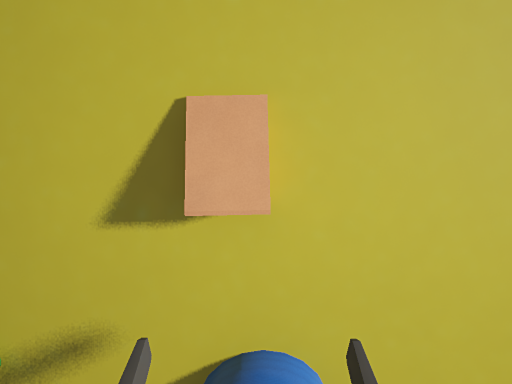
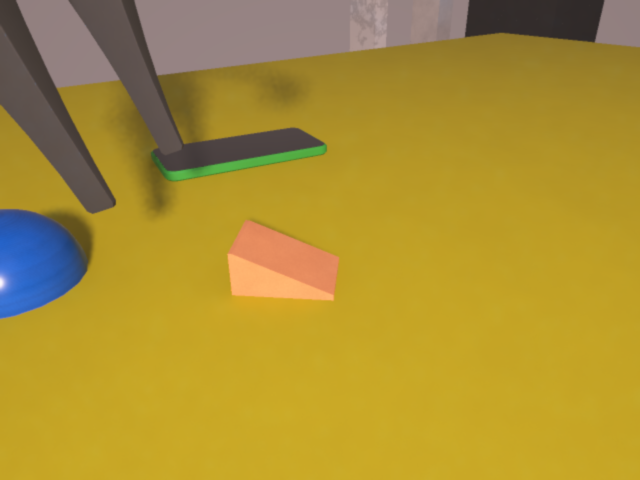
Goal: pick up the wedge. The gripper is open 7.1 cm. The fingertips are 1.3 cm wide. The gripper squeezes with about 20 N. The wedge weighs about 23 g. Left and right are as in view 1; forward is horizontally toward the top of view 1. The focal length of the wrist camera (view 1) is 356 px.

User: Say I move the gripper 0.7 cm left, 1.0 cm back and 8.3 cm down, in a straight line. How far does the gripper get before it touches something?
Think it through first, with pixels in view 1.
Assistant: Path of the gripper's tip: (249, 347) to (238, 273)
Height above the table: 5.8 cm to -2.5 cm
After 5.8 cm, a finger hits the table at (173, 296).
Answer: About 5.8 cm

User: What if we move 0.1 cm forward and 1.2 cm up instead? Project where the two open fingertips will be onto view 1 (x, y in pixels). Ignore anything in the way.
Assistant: (138, 367) and (358, 368)

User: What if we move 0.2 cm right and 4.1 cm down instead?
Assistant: (178, 291) and (329, 292)

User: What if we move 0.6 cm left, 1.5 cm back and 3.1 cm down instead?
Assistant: (158, 332) and (315, 333)
